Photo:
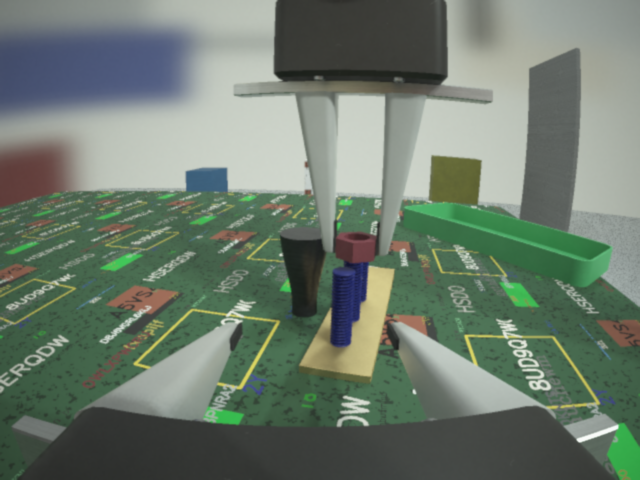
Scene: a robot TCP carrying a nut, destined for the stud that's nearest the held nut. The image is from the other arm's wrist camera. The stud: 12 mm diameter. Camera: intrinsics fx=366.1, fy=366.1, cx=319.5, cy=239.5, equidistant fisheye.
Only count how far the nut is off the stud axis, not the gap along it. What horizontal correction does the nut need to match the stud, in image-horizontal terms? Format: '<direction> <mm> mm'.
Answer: left 6 mm
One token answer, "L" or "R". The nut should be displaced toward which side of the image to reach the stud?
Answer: L
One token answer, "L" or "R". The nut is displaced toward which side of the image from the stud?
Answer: R
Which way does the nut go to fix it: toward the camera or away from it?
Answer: Toward the camera, 4 mm.
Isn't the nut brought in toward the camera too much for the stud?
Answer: No
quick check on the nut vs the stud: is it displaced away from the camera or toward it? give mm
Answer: away from the camera, 4 mm
